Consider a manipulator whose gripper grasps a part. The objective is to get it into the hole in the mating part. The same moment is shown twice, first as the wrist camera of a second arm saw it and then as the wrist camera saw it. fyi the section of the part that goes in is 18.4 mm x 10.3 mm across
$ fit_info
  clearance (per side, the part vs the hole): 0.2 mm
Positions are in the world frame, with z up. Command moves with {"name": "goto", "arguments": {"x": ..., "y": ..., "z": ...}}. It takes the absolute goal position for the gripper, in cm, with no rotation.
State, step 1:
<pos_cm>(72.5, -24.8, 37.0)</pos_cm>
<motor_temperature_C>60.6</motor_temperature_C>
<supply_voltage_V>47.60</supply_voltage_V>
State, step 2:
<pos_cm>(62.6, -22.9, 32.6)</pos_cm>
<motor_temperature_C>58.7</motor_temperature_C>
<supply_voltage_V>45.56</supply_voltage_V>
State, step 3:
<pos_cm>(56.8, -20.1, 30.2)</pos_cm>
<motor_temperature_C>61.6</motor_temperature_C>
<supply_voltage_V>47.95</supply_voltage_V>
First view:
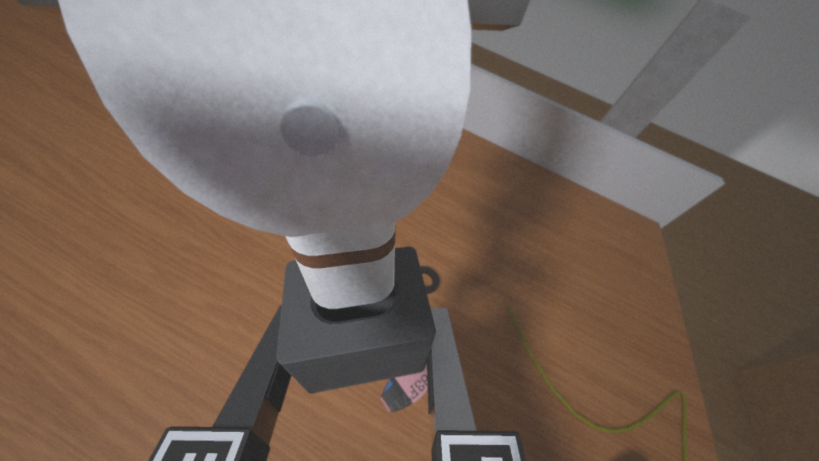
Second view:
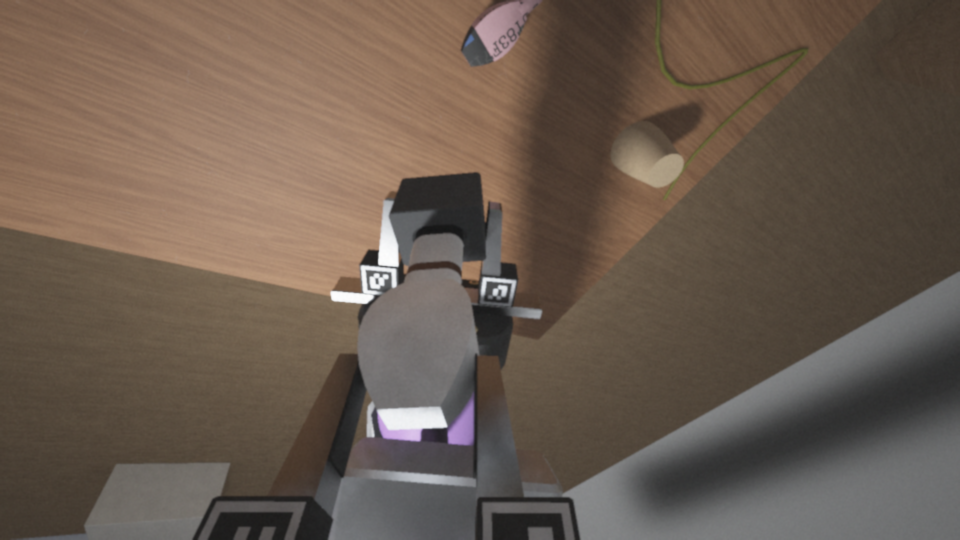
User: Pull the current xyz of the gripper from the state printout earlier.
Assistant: (56.8, -20.1, 30.2)
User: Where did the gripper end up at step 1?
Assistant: (72.5, -24.8, 37.0)
